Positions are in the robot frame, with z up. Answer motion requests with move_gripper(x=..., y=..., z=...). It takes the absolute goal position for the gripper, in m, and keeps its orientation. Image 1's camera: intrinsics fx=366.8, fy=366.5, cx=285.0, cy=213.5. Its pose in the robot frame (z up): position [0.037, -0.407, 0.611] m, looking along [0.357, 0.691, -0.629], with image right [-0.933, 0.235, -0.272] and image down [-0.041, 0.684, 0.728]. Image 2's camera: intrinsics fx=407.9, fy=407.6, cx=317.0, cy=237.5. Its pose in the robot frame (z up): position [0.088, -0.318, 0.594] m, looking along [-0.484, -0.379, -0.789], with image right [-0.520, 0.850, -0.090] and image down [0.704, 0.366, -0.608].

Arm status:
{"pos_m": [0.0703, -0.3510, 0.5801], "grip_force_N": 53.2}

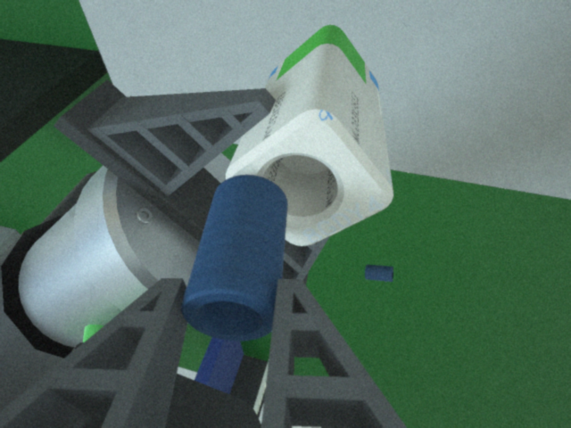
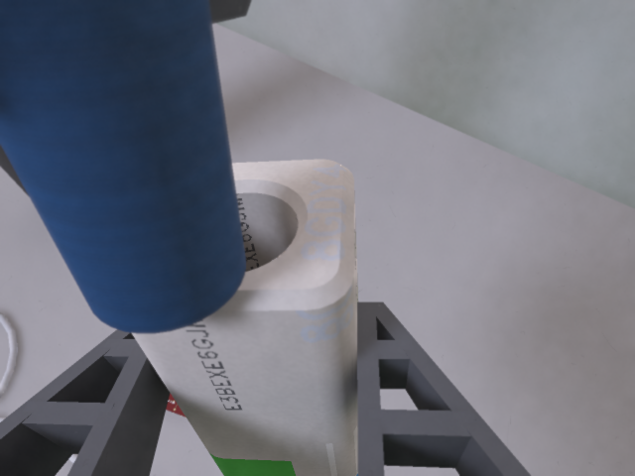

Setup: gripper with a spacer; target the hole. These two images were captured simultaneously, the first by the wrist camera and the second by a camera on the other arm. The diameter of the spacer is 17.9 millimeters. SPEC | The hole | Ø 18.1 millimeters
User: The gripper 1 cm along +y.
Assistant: move_gripper(x=0.0703, y=-0.3410, z=0.5801)
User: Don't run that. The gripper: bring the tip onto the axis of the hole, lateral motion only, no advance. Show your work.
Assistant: Now at [0.0703, -0.3510, 0.5801]
Move by [-0.0116, -0.0010, -0.0021]
x: 0.0703 - 0.0116 = 0.0587
y: -0.3510 - 0.0010 = -0.3520
z: 0.5801 - 0.0021 = 0.5780
Answer: move_gripper(x=0.0587, y=-0.3520, z=0.5780)
